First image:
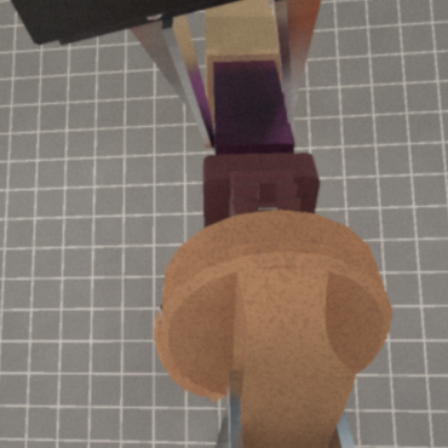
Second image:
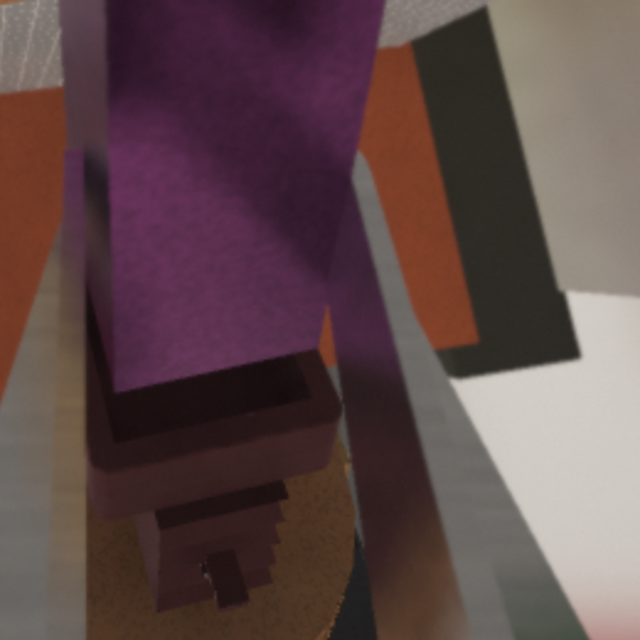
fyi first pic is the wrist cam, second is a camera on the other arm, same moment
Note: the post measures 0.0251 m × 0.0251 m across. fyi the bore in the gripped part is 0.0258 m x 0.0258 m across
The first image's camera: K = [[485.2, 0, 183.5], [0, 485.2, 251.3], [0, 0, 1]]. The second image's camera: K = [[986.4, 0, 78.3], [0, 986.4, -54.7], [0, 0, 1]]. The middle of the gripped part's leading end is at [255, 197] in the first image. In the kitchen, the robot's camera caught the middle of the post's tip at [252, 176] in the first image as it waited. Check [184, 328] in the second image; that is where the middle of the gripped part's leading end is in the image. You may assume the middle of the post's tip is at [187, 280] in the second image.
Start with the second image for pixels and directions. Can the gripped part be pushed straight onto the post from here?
Yes. It's lined up and straight, so push it straight on.
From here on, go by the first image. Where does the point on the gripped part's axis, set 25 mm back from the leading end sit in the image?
[261, 251]
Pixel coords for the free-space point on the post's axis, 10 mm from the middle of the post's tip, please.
[255, 195]
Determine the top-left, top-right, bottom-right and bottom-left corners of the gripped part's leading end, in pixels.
[202, 154], [314, 151], [300, 234], [204, 235]
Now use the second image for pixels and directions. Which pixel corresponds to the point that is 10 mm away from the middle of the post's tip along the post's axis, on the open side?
[185, 324]
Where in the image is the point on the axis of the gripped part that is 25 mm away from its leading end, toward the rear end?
[180, 423]
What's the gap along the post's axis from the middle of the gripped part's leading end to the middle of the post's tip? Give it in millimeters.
11.0 mm
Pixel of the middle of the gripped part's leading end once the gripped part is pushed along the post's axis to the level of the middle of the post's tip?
[187, 280]
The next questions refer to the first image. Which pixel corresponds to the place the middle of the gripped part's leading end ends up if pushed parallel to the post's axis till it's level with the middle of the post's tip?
[252, 176]
